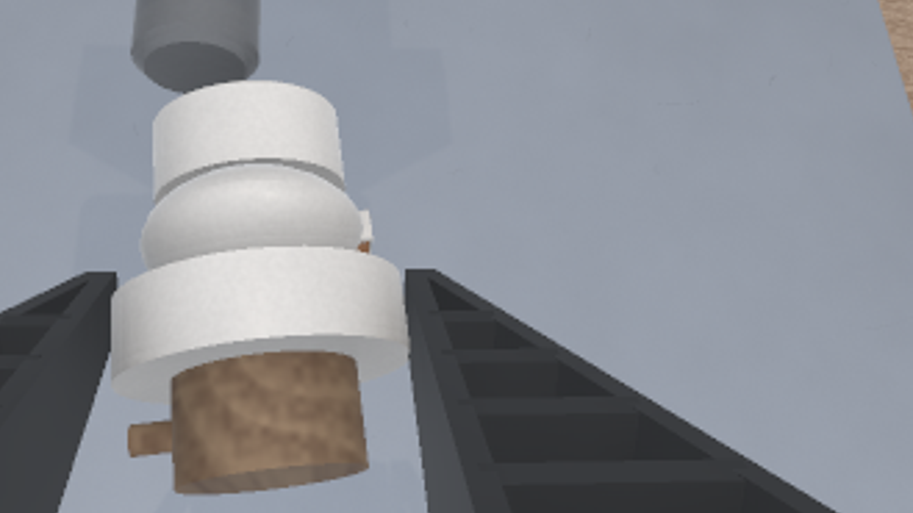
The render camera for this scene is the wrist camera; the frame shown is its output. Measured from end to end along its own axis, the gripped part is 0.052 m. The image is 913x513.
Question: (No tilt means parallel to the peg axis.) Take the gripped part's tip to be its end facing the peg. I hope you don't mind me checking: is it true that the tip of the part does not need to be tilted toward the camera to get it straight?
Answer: Yes
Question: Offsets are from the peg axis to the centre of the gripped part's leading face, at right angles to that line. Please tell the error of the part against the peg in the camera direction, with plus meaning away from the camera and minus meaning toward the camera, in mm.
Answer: +6.5 mm
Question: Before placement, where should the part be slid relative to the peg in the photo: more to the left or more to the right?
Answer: It should be slid more to the left.
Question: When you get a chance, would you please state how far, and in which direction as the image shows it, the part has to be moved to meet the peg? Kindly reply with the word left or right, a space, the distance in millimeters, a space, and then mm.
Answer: left 7.9 mm
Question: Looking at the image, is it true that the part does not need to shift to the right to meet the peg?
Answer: Yes
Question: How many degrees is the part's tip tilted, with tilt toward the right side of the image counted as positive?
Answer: -5°
